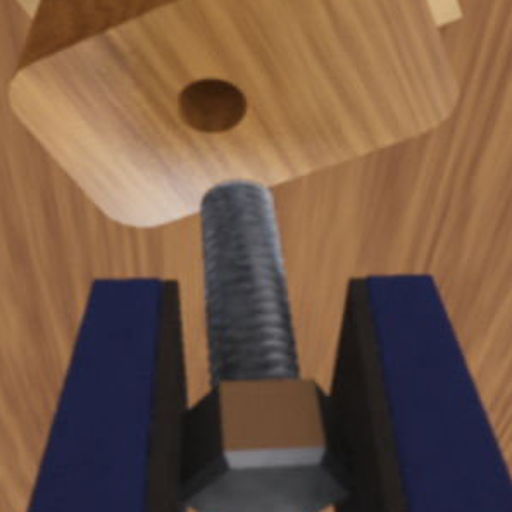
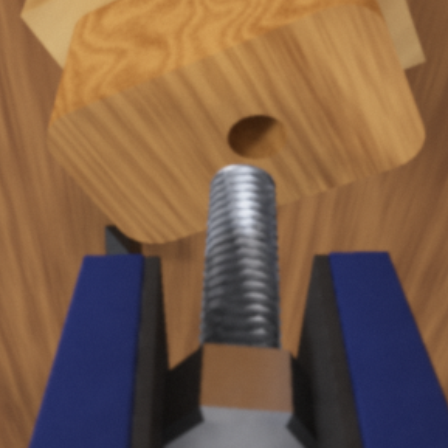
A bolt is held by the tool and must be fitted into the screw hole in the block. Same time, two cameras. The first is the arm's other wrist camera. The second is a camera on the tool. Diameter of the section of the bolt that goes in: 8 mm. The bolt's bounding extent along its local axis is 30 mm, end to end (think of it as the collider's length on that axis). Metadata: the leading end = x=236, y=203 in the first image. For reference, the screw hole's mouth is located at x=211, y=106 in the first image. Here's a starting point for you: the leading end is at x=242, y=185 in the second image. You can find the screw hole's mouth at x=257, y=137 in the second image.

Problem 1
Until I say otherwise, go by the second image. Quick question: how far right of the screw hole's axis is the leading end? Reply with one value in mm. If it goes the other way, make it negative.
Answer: -2.3
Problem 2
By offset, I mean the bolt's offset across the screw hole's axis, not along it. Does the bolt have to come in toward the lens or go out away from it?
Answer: out
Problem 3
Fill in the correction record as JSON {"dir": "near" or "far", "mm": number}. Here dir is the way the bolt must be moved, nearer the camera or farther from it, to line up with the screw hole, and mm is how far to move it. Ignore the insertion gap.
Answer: {"dir": "far", "mm": 3.6}
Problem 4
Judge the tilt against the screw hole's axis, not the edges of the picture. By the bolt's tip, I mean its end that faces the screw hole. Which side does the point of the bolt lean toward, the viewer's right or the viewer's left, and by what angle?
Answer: The viewer's right, 3.6°
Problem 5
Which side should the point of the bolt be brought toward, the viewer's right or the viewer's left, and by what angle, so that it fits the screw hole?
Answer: The viewer's left, 3.6°
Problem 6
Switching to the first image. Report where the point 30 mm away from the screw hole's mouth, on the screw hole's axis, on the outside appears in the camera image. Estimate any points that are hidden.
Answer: x=208, y=332
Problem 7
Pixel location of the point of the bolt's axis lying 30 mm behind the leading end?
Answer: x=267, y=493
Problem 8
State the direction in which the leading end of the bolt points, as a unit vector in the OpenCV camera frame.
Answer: [-0.09, -0.66, 0.75]
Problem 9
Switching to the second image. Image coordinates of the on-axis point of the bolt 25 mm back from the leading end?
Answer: x=239, y=390
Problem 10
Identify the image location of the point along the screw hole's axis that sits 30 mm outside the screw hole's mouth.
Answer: x=277, y=339
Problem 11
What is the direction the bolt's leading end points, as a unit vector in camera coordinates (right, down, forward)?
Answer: [0.04, -0.66, 0.75]
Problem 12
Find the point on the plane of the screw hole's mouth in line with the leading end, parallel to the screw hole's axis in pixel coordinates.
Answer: x=238, y=118
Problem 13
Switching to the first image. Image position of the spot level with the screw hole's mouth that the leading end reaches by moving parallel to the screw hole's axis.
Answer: x=234, y=128
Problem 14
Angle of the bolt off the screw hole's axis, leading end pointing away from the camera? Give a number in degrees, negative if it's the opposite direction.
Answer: 0.1
